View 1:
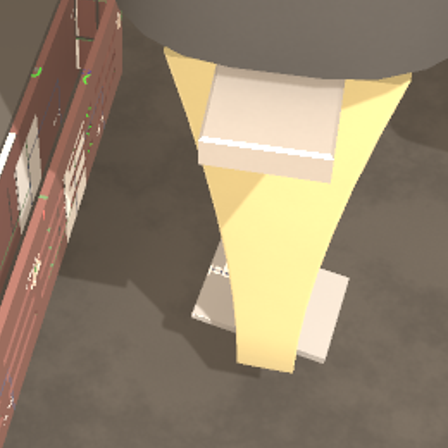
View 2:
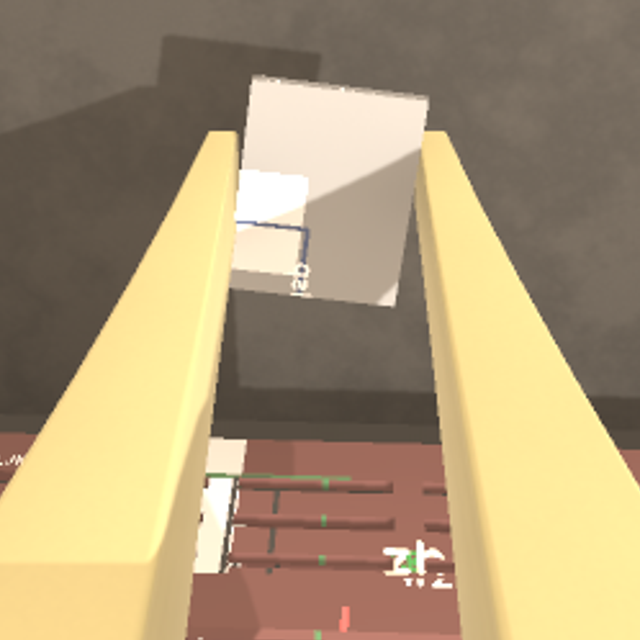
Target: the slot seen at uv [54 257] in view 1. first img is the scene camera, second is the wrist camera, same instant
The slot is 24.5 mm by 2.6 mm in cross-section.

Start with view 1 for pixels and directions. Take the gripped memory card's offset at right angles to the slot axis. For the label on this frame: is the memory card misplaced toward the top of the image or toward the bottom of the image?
Top
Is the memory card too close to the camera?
Yes.
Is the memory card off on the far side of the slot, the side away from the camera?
No
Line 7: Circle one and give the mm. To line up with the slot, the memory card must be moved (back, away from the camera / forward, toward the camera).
Back, away from the camera, 2.9 mm
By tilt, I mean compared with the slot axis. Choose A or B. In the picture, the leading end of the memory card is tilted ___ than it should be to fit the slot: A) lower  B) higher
B
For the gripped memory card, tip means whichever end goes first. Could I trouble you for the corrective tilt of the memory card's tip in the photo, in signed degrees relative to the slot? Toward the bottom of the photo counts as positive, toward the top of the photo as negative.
+8°
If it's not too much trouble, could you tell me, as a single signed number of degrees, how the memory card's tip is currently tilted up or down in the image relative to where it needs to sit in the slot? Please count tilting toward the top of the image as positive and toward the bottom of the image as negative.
+8°
